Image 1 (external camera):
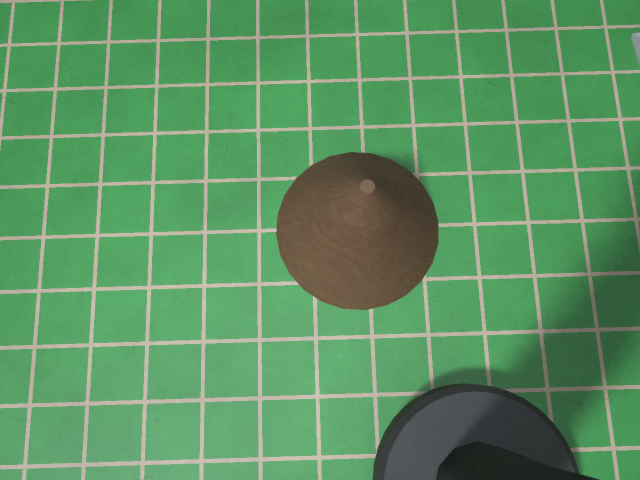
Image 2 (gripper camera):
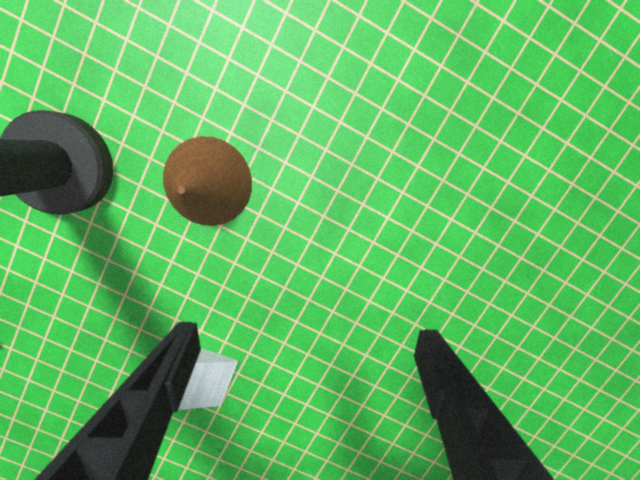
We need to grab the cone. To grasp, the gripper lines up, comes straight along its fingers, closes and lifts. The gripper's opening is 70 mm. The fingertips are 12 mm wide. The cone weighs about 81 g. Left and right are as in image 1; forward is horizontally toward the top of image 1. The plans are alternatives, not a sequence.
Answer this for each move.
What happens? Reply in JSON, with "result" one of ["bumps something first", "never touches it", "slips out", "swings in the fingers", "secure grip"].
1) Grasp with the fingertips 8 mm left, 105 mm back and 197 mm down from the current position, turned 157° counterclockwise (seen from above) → {"result": "never touches it"}
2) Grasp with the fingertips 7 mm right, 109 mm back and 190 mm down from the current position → {"result": "slips out"}
